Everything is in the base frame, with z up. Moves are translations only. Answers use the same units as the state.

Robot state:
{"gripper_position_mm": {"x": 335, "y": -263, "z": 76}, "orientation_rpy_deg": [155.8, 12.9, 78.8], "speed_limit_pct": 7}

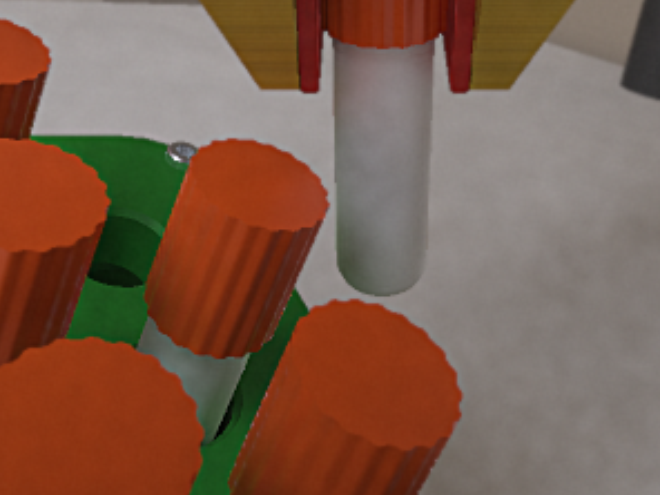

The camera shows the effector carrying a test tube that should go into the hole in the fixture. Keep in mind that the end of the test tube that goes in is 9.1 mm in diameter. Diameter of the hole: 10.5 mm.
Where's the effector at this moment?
{"x": 335, "y": -263, "z": 76}
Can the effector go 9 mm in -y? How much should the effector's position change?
{"x": 0, "y": -9, "z": 0}
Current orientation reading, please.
[155.8, 12.9, 78.8]
